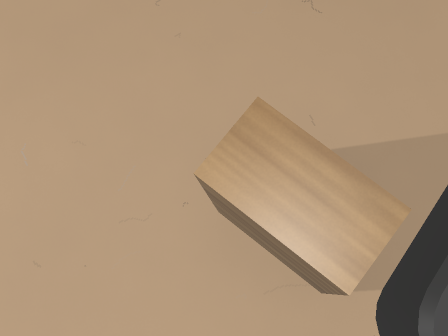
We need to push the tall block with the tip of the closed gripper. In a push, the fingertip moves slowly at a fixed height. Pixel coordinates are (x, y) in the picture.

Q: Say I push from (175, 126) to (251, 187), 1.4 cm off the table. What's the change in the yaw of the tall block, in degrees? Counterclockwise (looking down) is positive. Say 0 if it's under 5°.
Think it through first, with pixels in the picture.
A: In the picture, it goes mostly right.
The center of mass is at (294, 211). Projected to the push's height, it's at (291, 220).
The push's line passes through the center of mass.
Pushing right, through the center of mass, slides it with almost no turn.
Answer: 0
